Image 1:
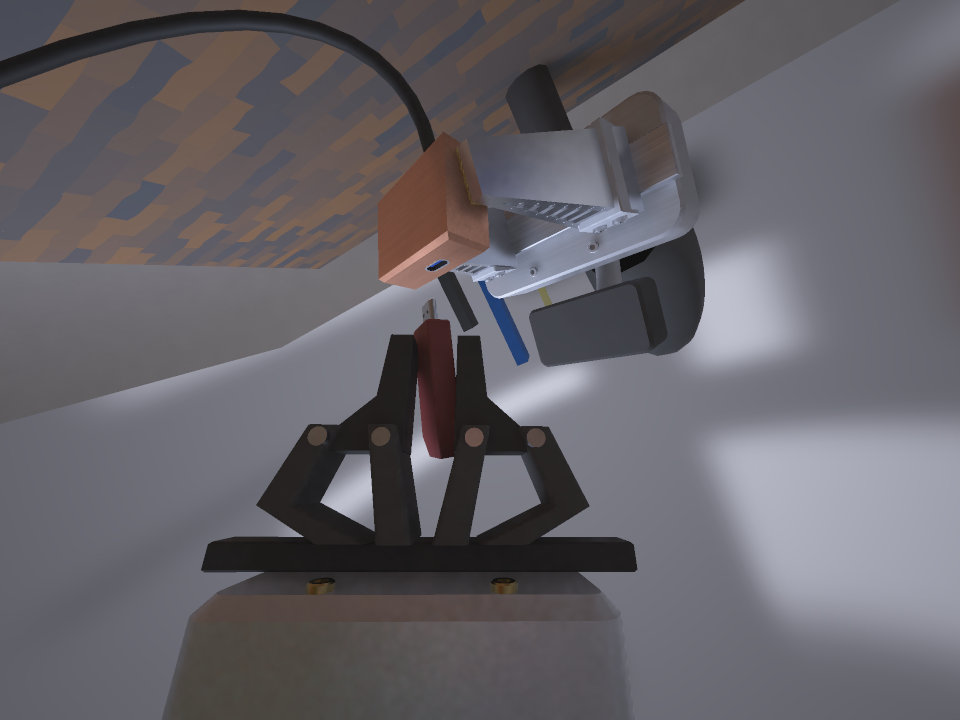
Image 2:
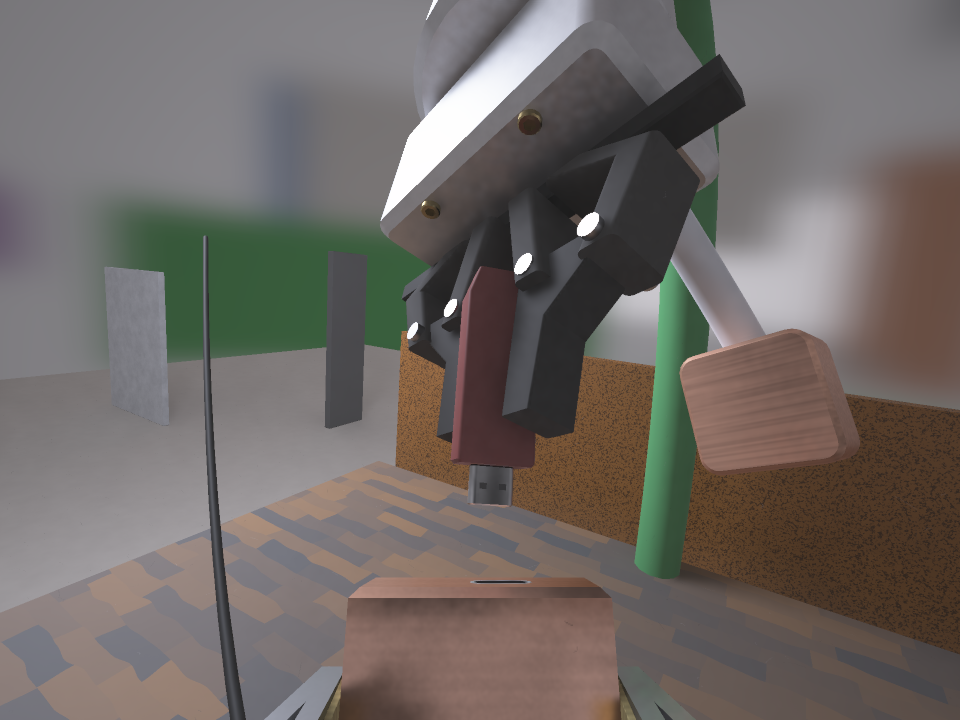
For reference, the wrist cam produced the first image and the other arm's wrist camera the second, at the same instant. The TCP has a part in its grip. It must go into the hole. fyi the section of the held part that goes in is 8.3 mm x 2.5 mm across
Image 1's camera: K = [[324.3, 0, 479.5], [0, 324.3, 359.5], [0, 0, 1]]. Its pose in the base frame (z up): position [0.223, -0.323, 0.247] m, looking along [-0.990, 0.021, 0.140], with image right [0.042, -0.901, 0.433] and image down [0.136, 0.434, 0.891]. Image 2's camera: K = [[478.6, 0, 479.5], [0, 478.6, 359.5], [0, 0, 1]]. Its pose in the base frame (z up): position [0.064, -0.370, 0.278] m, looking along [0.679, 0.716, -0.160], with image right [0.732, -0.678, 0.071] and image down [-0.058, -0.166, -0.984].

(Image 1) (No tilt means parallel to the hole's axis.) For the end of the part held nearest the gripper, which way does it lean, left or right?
right
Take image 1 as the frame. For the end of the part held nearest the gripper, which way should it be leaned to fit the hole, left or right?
left
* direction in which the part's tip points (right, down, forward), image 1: [-0.12, -0.98, 0.15]
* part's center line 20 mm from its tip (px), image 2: (495, 396)
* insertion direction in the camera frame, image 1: [-0.05, -0.99, 0.13]
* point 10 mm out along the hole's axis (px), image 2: (499, 518)
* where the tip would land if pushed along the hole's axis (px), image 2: (490, 580)
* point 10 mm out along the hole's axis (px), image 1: (438, 296)
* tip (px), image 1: (428, 303)
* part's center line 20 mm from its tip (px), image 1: (434, 368)
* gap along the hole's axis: 12 mm
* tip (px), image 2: (489, 505)
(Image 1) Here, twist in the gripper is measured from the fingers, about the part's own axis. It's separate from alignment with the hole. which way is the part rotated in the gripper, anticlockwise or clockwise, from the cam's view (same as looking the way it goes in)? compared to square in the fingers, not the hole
clockwise
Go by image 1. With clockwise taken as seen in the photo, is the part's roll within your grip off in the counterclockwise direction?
No
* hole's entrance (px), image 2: (500, 582)
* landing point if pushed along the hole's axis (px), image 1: (427, 265)
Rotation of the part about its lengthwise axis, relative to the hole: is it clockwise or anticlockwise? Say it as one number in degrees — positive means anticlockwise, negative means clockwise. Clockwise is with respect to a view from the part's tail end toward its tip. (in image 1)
15
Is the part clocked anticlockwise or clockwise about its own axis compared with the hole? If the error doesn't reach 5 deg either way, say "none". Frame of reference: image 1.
anticlockwise
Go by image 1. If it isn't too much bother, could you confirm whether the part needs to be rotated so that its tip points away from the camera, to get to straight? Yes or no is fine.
No
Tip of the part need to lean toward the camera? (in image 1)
Yes
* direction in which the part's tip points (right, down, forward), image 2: [-0.06, 0.96, -0.28]
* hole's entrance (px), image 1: (437, 265)
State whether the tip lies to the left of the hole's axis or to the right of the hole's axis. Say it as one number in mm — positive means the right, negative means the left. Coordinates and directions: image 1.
-3
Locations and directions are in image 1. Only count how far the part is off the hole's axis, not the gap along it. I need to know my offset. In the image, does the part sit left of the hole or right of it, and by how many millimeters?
Left of it, 3 mm
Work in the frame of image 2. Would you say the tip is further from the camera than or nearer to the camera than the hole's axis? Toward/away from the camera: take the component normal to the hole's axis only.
further
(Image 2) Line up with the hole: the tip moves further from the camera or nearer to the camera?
nearer
